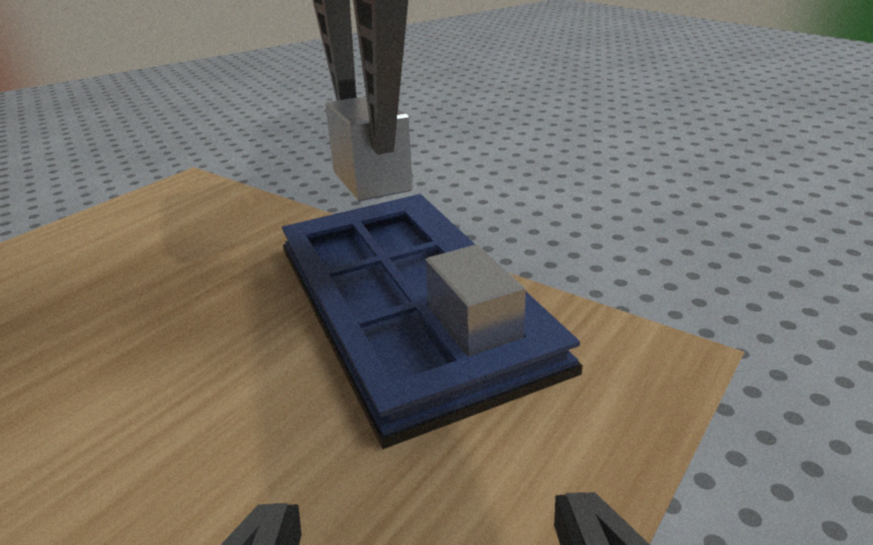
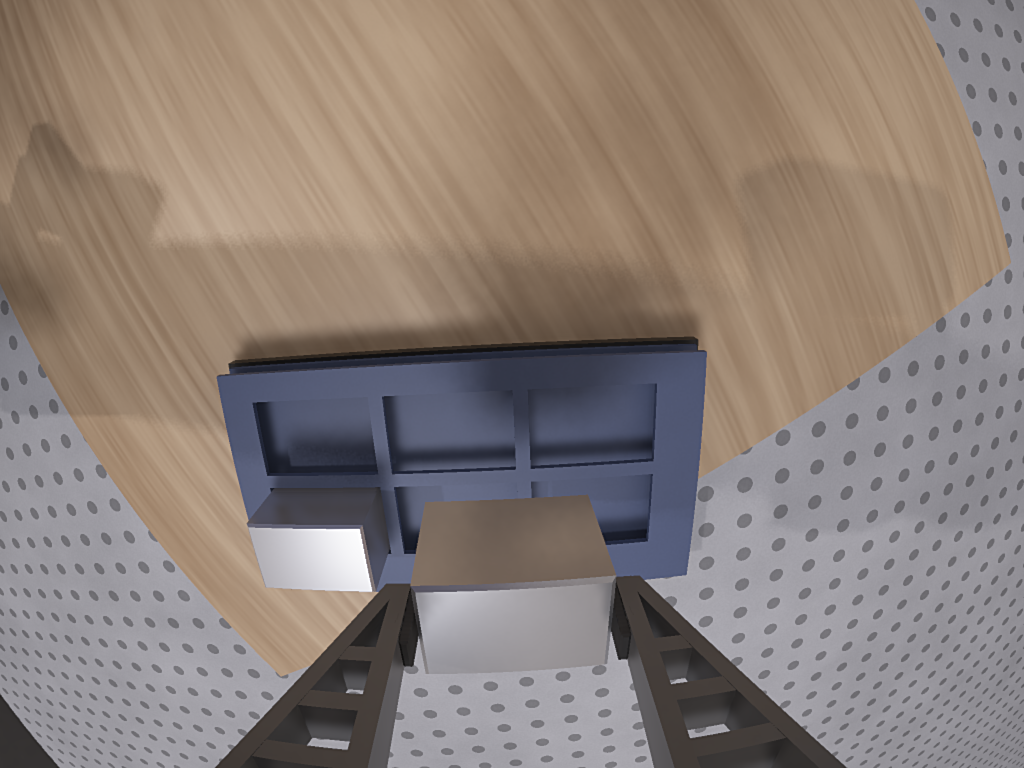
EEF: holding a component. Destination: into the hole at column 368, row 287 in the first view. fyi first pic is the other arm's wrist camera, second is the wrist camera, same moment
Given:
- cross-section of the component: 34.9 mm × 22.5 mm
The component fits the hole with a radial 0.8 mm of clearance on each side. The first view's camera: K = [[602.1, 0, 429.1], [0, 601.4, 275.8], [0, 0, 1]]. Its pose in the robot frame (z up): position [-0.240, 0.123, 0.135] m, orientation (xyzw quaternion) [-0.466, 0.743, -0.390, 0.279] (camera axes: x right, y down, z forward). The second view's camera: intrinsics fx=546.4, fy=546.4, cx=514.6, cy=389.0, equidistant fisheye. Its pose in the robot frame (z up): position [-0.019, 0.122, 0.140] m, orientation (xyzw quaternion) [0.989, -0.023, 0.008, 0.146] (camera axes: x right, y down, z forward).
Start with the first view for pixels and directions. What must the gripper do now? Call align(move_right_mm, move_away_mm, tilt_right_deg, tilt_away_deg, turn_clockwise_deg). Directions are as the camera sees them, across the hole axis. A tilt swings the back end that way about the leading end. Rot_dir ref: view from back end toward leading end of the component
align(-6.4, -18.0, -1, -2, -1)
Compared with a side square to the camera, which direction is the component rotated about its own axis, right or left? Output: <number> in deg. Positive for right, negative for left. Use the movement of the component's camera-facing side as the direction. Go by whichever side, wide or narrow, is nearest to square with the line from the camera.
16
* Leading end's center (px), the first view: (371, 182)
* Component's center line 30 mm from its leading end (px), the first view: (364, 108)
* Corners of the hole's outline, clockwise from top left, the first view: (328, 273), (380, 260), (412, 301), (355, 318)
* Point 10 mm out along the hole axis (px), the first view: (366, 266)
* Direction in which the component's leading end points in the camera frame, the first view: [0.04, 0.86, 0.51]
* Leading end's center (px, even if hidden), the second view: (508, 540)
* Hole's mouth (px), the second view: (449, 433)
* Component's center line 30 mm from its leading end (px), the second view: (515, 632)
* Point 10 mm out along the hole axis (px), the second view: (446, 447)
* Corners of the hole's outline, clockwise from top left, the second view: (381, 396), (512, 390), (516, 469), (391, 474)
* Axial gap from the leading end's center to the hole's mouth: 39.0 mm
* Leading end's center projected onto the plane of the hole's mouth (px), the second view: (506, 467)
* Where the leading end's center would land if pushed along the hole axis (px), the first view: (380, 263)
